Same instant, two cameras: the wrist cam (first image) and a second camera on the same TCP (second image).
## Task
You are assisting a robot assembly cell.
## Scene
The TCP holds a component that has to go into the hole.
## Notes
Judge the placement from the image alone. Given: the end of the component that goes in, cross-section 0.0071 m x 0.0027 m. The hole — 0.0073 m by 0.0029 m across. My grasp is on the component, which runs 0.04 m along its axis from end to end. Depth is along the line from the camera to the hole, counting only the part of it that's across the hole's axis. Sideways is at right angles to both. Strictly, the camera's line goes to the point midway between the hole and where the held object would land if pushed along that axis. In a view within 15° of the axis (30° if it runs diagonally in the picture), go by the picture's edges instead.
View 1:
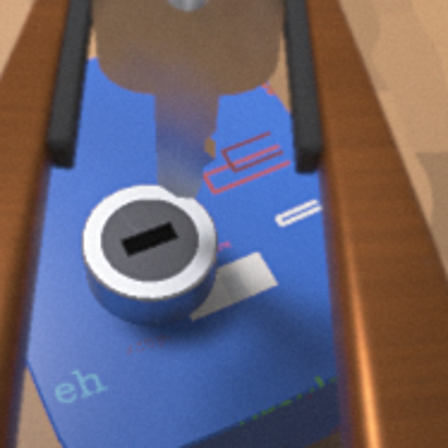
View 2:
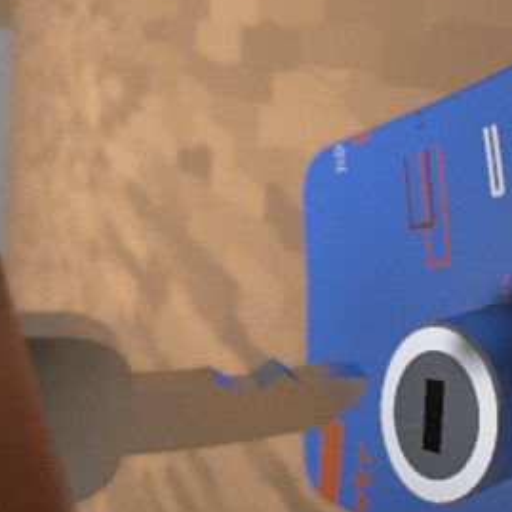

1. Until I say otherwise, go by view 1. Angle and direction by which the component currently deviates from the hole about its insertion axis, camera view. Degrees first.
26° clockwise

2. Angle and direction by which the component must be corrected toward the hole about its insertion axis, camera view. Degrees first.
26° counterclockwise

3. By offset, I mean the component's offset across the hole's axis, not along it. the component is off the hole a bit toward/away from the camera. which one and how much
away, 3 mm

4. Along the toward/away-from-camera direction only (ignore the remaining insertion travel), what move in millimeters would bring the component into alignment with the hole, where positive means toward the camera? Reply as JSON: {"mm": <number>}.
{"mm": 3}

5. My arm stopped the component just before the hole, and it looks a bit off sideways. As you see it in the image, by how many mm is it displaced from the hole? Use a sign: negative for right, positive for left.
-5 mm

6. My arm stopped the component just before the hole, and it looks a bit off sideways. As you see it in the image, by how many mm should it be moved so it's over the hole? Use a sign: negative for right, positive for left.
+5 mm
